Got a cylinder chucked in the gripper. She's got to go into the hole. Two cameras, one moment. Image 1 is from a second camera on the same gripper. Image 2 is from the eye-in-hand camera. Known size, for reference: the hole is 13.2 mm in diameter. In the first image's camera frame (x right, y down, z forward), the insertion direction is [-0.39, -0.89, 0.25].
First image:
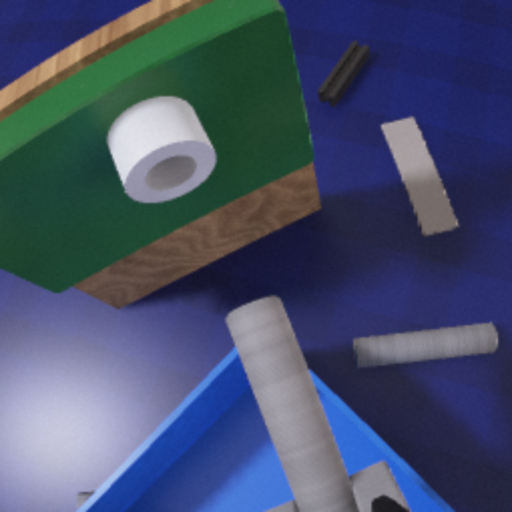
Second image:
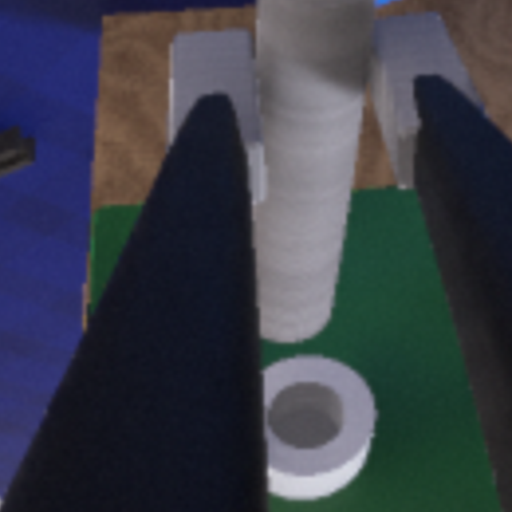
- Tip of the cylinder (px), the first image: x=251, y=306
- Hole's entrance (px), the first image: x=171, y=173
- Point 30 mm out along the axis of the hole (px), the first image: x=218, y=279
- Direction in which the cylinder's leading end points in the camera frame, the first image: [-0.36, -0.93, 0.10]
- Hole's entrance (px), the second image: x=306, y=414
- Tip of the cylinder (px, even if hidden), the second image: x=285, y=309
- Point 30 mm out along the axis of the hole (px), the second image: x=313, y=347
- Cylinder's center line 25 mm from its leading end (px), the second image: x=298, y=199
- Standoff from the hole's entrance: 37.8 mm
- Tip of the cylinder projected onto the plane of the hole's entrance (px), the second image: x=282, y=400
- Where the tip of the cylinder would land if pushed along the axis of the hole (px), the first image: x=189, y=171
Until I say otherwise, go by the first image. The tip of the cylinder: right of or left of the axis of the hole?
Right
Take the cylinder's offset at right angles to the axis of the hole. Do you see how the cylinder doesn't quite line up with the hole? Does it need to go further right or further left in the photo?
It needs to go further left.
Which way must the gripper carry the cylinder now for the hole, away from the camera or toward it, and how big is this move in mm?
Toward the camera, 2.7 mm.
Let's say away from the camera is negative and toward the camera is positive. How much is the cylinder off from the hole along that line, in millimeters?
-2.7 mm
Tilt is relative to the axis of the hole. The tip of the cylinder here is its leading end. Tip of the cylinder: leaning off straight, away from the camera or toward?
Toward
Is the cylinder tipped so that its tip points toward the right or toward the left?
Its tip points toward the right.
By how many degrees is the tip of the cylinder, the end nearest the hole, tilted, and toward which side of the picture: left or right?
3° to the right
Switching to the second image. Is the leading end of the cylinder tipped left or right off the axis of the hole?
Left
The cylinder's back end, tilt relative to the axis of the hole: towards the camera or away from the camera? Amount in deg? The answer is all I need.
9° away
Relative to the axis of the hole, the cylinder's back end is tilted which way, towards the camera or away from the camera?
Away
